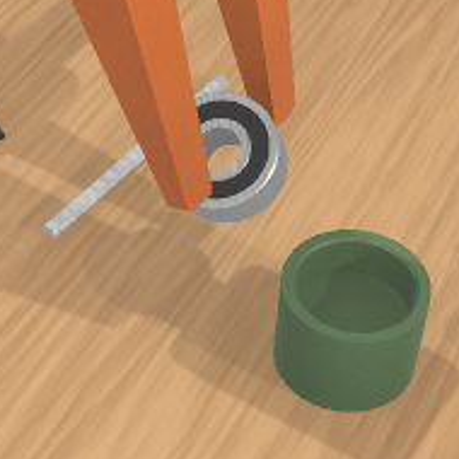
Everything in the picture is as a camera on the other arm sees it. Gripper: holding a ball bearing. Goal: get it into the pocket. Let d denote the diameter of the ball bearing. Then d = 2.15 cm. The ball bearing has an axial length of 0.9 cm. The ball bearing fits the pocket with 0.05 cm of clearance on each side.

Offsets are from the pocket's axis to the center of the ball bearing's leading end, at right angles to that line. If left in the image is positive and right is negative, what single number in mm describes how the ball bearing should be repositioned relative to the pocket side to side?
-25.1 mm
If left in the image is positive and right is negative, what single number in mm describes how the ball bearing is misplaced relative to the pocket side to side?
+25.1 mm
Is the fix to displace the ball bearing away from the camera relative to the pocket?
No
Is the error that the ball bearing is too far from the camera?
Yes
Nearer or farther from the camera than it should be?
farther
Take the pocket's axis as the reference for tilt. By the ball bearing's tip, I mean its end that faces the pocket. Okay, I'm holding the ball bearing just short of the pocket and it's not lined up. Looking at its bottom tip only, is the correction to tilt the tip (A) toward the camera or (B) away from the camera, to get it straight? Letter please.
A
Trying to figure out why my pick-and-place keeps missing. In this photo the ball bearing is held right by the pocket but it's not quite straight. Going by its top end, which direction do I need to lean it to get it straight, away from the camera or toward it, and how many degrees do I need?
Away from the camera, 29°
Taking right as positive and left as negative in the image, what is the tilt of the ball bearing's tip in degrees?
12°
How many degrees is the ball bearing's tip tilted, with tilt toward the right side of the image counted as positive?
12°
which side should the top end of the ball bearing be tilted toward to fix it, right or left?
right
